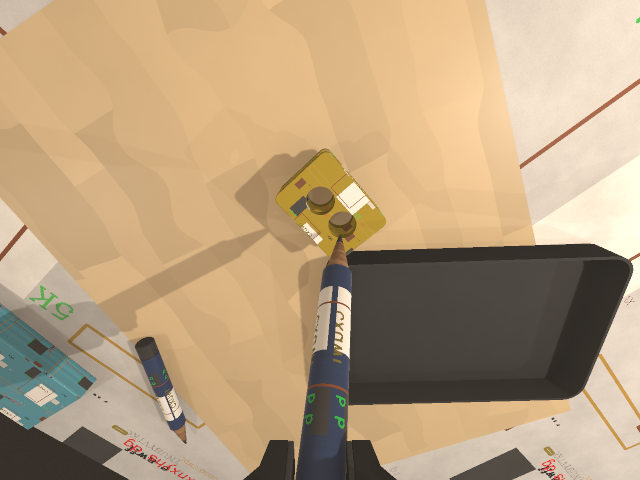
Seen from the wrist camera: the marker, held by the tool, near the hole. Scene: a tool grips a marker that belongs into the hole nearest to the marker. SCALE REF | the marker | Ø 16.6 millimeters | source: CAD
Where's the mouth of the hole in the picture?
[342, 225]
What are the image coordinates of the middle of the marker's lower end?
[340, 235]
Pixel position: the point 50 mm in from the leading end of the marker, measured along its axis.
[335, 298]
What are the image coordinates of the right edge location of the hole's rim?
[356, 222]
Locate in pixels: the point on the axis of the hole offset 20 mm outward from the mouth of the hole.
[344, 235]
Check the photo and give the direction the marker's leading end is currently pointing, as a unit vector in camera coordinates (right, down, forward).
[0.10, -0.66, 0.74]
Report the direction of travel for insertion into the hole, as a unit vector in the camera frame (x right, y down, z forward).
[0.00, -0.38, 0.93]
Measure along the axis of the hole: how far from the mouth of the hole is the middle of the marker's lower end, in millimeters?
14 mm
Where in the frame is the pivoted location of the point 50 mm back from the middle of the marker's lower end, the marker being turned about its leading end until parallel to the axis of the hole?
[346, 273]
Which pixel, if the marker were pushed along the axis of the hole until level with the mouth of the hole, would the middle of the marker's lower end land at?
[338, 228]
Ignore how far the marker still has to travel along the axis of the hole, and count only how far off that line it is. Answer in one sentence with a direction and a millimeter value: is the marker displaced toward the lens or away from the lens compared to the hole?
It is displaced 2 mm away from the lens.
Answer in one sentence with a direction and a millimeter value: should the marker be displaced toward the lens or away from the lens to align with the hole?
It should be displaced 2 mm toward the lens.
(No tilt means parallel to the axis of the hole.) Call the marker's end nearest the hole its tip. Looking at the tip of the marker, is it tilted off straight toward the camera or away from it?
Toward
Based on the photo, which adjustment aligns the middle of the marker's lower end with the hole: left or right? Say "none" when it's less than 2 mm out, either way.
Right
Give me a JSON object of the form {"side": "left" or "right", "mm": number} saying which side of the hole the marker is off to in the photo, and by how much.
{"side": "left", "mm": 3}
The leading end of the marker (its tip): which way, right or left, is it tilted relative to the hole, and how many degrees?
Right, 10°
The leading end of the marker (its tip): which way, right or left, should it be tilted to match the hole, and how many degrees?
Left, 10°
